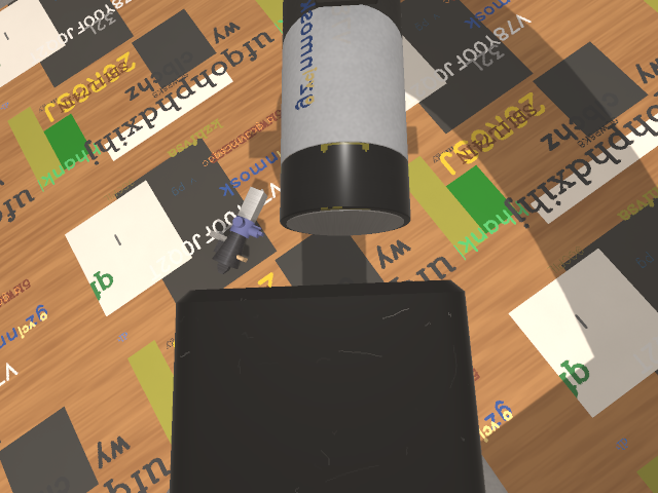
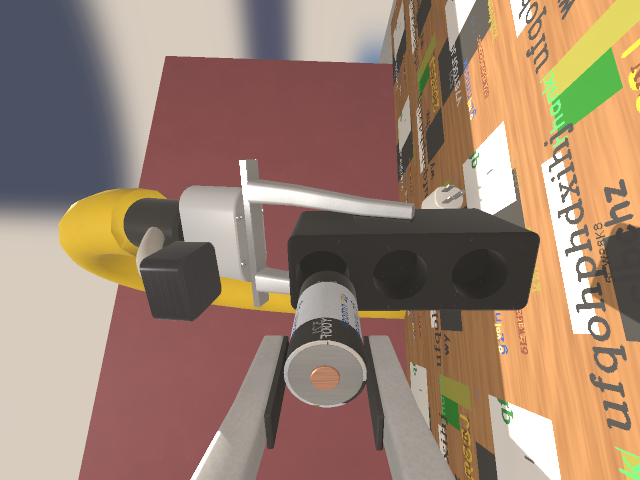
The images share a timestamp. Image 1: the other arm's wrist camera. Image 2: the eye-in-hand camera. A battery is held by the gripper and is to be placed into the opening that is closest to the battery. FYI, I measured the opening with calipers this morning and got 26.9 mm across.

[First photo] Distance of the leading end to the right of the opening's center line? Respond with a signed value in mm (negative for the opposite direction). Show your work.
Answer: Leading end at (344, 225), opening at (323, 286)
Gap along the axis ≈ 12.2 mm
Pushed straight in, it lands at (347, 286)
Its miss has a component of 23.8 px right
Scale that way ≈ 5.2 px/mm
Offset = 23.8 / 5.2 = 4.6 mm
Answer: 4.6

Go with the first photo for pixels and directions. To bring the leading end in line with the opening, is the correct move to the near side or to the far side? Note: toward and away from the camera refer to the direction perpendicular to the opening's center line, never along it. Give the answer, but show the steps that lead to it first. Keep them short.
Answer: The first photo: leading end at (344, 225), opening at (323, 286)
The second photo: leading end at (327, 295), opening at (322, 276)
Let g be the gap along the axis, d the offset away from the first photo's camera, and s the offset to the right in the first photo
s ≈ 4.6 mm
In the first photo it looks 12.1 mm out along the axis: 1.0 g - 0.02 d = 12.1
In the second photo it looks 3.1 mm across the axis (right is positive): 1.0 d + 0.08 s = 3.1
Solving: g = 12.2 mm, d = 2.7 mm
Answer: near side

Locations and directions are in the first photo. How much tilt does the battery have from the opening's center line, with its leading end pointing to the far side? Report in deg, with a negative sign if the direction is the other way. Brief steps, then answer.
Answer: Leading end at (344, 225)
30 mm back along its center line: (342, 89)
If it were straight, that would be at (338, 90)
The difference has a component of 0.6 px to the near side
At about 3.01 px/mm, that's 0.6 / 3.01 = 0.2 mm
Its tail end leans asin(0.2 / 30) = 0° that way
Answer: 0

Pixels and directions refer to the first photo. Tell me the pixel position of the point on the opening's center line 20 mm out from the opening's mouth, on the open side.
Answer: (320, 185)

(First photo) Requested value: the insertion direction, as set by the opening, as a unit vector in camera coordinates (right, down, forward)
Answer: [0.04, 0.99, -0.15]

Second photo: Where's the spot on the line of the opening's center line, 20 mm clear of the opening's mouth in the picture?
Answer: (321, 294)

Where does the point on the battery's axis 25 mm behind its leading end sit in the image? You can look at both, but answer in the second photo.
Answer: (326, 327)

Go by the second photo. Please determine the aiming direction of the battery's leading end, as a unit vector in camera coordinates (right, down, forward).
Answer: [0.04, -0.32, 0.95]

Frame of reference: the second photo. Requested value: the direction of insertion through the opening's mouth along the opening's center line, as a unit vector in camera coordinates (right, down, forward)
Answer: [0.03, -0.29, 0.96]

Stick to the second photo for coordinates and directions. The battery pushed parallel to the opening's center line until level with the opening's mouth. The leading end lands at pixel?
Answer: (327, 284)

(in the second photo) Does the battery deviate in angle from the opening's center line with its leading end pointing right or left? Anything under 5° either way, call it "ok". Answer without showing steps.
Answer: ok

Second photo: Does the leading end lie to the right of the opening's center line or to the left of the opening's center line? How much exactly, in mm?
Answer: 3.0 mm right

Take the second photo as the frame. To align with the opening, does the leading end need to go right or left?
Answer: left
